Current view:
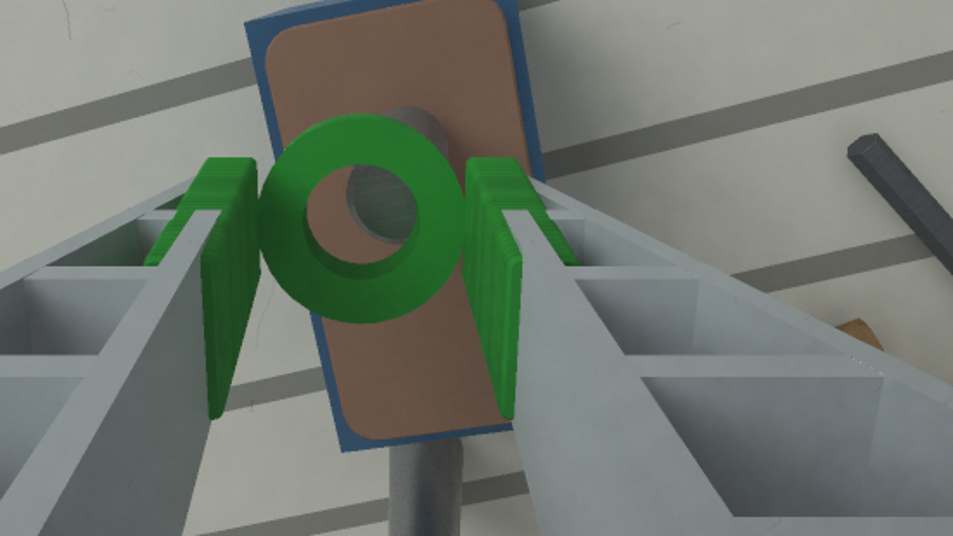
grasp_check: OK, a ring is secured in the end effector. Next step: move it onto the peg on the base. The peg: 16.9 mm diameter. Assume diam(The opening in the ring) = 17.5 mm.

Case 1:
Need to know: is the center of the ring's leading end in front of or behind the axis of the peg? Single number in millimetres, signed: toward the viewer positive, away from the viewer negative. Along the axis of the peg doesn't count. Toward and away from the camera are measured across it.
-2.9

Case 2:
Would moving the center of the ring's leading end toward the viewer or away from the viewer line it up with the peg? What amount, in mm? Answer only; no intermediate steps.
2.9 mm toward

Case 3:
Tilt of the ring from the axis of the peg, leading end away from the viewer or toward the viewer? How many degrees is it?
7 degrees away

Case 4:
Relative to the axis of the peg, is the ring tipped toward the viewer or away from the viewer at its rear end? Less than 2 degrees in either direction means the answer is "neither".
toward

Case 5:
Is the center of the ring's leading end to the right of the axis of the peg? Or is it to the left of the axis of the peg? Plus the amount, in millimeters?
5.1 mm left

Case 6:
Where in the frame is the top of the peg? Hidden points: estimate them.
(397, 197)

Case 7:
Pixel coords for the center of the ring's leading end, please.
(361, 210)

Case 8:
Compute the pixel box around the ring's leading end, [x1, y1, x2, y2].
[263, 112, 459, 304]

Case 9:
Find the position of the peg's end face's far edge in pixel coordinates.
(386, 238)

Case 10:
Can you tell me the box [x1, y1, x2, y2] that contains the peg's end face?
[353, 154, 441, 239]

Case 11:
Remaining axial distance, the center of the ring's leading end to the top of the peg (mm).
2.2 mm

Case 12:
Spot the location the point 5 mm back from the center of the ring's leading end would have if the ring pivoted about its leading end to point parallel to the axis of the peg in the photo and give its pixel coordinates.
(358, 219)

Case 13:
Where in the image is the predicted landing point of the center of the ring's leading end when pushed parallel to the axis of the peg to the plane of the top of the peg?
(362, 206)
